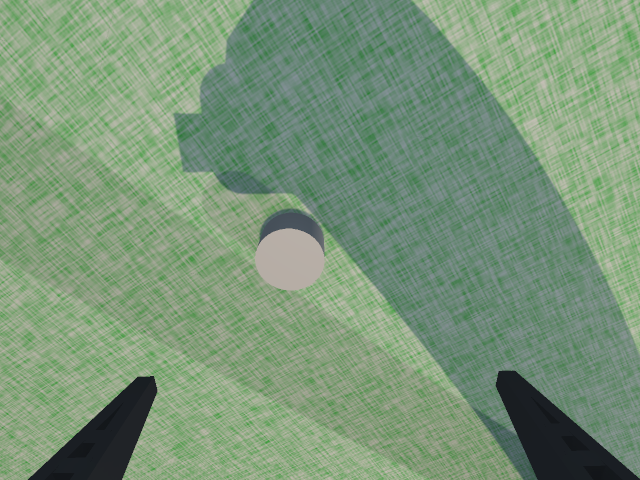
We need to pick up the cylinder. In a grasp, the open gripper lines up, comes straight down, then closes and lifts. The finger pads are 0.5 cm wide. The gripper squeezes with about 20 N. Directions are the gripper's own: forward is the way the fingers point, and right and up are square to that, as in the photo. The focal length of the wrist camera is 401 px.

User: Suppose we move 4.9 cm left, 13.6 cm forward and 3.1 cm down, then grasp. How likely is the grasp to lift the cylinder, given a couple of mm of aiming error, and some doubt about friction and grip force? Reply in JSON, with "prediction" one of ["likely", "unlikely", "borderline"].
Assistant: {"prediction": "unlikely"}

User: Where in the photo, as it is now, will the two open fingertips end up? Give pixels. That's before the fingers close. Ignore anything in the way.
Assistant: [169, 256] and [313, 254]

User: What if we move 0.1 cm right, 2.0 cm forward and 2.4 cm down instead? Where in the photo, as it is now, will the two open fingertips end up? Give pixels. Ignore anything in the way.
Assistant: [196, 394] and [464, 390]
